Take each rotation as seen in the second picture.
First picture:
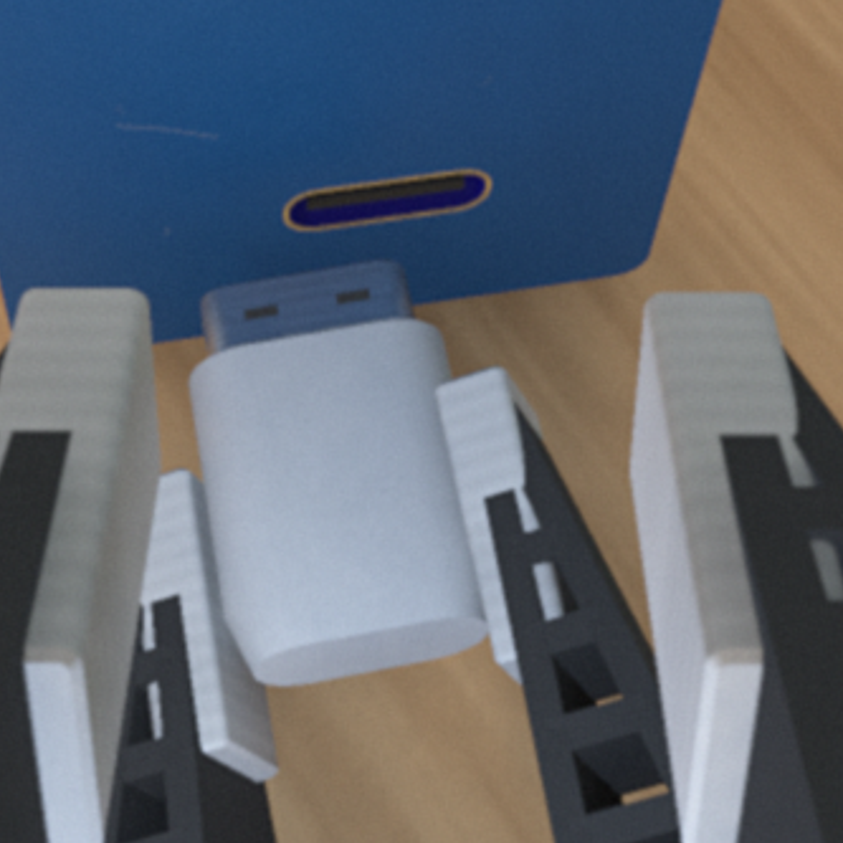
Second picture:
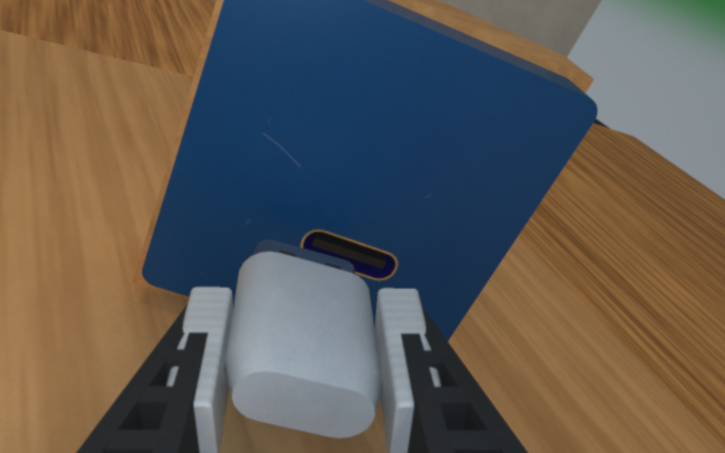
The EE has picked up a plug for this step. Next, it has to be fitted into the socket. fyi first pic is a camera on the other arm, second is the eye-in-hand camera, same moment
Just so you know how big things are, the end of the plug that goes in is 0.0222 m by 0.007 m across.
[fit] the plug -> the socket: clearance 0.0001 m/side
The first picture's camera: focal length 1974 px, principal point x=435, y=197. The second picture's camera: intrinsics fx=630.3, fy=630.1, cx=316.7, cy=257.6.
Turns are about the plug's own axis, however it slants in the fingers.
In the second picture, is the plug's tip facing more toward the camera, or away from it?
Away
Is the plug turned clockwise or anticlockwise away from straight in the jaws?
Clockwise
